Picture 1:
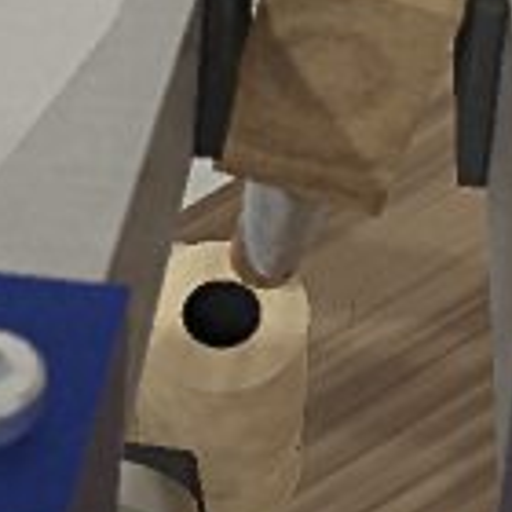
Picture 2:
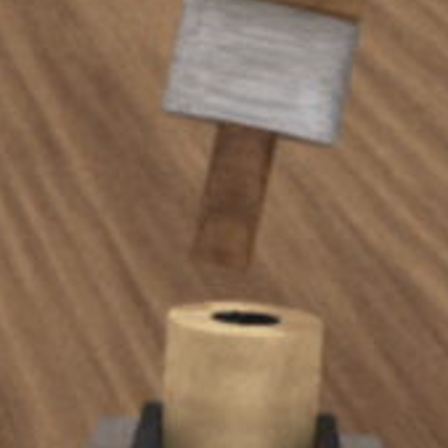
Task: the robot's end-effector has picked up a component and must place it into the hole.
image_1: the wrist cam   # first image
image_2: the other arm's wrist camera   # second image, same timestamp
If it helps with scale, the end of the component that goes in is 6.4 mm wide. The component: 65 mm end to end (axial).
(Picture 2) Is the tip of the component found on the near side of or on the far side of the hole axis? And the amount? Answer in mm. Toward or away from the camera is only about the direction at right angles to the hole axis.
Far side, 3 mm
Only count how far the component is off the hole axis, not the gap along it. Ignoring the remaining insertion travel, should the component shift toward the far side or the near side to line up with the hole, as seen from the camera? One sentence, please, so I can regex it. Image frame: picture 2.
It should shift toward the near side.
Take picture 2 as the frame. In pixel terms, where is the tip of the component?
(219, 265)
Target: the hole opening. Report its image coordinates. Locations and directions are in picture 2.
(245, 318)
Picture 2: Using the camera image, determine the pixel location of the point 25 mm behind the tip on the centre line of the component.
(269, 29)
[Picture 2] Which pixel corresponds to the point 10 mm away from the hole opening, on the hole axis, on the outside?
(252, 221)
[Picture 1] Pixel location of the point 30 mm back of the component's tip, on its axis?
(325, 75)
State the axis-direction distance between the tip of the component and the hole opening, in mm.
5 mm
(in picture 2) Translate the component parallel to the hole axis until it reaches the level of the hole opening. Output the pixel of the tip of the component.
(216, 310)
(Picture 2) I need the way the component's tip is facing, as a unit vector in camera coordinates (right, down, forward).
[-0.21, 0.98, -0.01]
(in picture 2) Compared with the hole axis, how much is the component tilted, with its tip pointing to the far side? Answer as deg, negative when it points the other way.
-10.3
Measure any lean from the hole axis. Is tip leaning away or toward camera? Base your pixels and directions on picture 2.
toward
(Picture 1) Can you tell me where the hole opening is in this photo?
(222, 313)
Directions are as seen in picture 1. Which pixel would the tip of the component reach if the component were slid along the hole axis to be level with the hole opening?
(262, 290)
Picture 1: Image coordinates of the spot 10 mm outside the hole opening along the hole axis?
(222, 242)
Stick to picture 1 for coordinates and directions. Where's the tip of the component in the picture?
(263, 257)
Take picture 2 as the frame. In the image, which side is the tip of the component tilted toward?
Left
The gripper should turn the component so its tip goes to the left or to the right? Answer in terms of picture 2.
So the tip goes to the right.
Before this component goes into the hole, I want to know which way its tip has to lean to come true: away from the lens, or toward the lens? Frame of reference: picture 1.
Toward the lens
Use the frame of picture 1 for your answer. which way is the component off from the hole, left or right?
right
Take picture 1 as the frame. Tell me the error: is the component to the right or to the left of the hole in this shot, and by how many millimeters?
To the right, 4 millimeters
